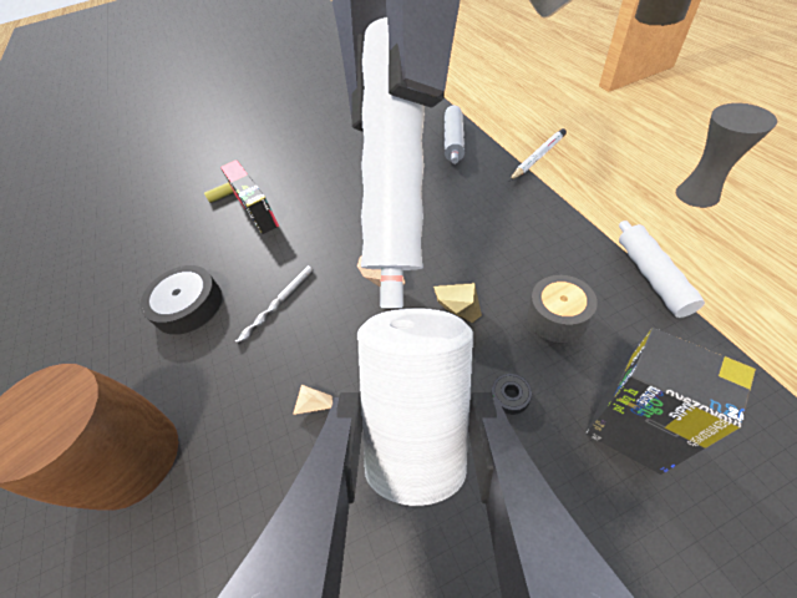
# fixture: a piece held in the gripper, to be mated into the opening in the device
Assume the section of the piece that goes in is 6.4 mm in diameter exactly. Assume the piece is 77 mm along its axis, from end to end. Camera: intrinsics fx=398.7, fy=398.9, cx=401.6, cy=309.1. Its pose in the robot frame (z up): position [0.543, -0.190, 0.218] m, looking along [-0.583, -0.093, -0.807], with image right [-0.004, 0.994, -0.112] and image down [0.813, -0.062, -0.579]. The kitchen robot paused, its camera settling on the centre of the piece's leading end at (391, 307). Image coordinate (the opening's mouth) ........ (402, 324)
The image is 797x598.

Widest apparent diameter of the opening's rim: 25 px
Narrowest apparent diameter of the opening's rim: 9 px
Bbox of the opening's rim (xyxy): [389, 320, 414, 329]
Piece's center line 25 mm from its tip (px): (392, 220)
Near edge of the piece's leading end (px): (391, 307)
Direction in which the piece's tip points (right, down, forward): [-0.01, 1.00, 0.02]
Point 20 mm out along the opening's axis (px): (401, 254)
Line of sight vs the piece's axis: 89 degrees
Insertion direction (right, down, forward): [0.01, 0.95, 0.31]
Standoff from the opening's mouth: 3.9 mm
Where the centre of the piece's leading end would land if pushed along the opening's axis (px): (391, 320)
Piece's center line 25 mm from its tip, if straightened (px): (389, 219)

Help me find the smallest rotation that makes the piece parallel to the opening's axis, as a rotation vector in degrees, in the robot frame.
[1, 17, -1]

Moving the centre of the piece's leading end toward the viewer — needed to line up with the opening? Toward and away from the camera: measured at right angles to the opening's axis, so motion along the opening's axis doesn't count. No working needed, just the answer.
Yes

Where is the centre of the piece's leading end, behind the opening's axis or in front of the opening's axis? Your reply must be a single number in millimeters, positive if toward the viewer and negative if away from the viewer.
-3.7

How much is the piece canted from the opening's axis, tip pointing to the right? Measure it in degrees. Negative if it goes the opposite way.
-1

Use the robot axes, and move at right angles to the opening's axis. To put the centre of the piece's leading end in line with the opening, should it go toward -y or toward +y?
+y

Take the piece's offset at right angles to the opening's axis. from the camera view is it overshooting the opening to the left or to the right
to the left

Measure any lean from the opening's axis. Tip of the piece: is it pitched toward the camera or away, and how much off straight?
Toward, 17°

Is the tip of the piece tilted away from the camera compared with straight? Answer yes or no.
no
